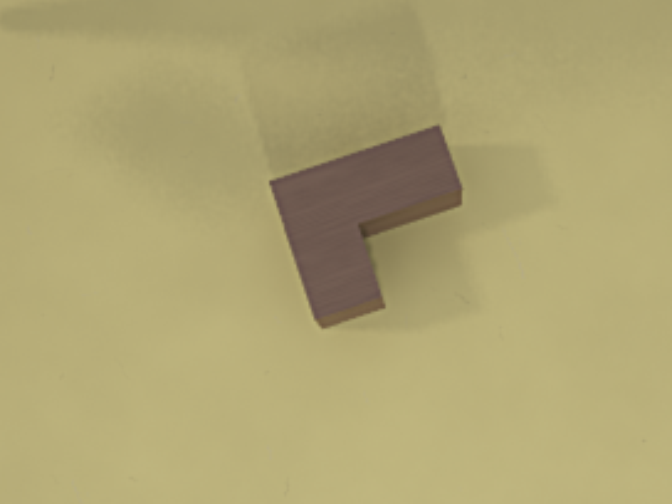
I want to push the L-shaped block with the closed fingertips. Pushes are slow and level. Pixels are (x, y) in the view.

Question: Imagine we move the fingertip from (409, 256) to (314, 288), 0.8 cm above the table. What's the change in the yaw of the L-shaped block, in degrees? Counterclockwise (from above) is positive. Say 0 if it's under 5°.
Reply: -36
